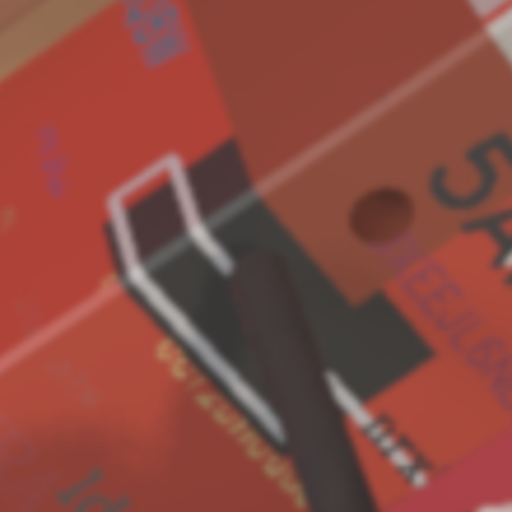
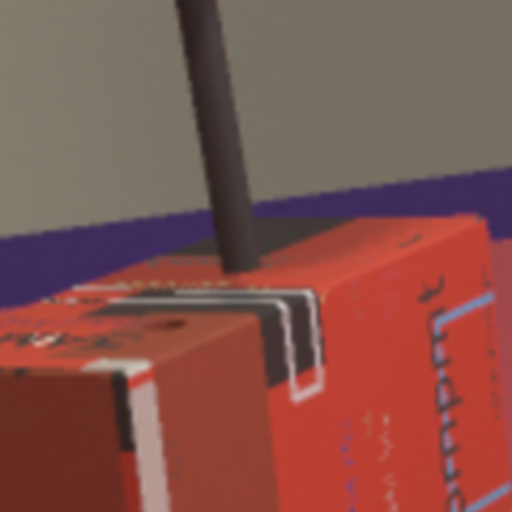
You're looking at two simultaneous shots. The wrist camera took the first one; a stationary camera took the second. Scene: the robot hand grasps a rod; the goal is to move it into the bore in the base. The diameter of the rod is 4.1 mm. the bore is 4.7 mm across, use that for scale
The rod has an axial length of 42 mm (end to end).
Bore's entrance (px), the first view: [382, 216]
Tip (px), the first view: [258, 272]
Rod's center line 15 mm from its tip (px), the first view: [310, 419]
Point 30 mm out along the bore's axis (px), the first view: [503, 478]
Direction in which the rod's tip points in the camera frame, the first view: [-0.28, -0.44, 0.85]
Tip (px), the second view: [242, 271]
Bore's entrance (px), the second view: [163, 326]
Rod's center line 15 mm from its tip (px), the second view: [216, 122]
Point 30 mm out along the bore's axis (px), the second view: [127, 22]
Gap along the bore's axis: 3.6 mm
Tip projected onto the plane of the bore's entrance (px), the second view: [246, 307]
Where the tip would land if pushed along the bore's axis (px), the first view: [247, 243]

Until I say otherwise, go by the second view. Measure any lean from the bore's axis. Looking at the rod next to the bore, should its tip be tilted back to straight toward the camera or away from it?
Its tip should be tilted back away from the camera.

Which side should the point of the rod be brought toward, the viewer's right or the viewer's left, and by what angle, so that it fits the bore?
The viewer's left, 3.3°

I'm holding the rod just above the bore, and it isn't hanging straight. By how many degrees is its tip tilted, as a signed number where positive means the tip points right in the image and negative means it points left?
3.3°

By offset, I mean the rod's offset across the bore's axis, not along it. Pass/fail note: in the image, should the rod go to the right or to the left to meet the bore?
To the left

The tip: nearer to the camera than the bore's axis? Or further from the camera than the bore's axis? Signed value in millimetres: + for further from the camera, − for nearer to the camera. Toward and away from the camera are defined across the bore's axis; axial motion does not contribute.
4.6

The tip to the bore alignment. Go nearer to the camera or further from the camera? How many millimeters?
4.6 mm nearer
